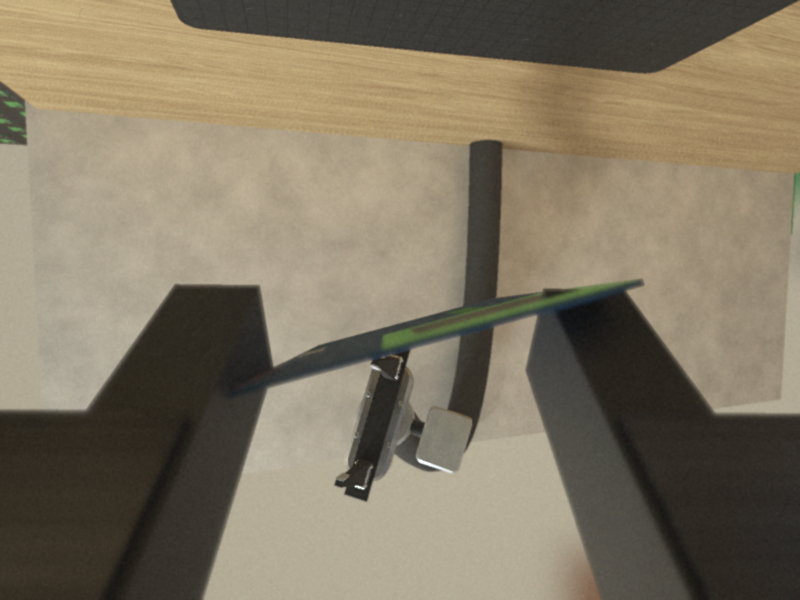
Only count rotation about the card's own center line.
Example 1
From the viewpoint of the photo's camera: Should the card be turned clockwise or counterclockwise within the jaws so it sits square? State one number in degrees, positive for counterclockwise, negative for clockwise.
-16
